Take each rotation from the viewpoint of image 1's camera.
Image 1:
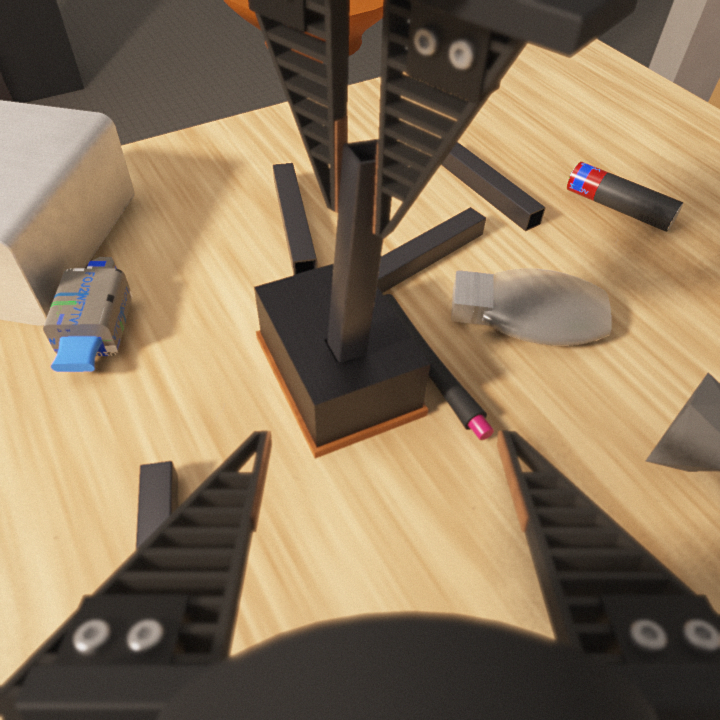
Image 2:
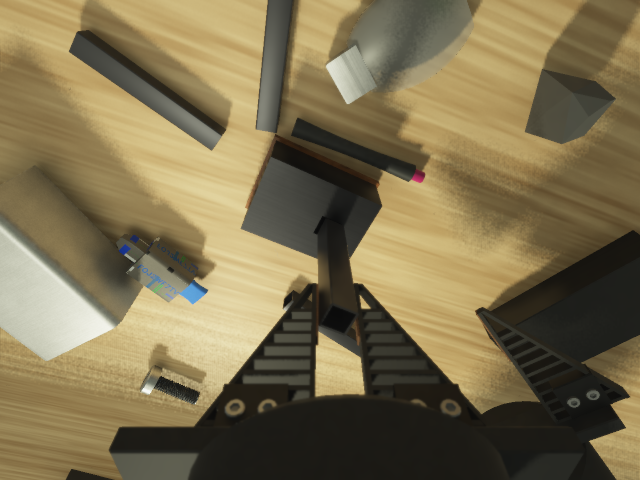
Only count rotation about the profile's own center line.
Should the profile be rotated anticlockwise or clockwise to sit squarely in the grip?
Anticlockwise
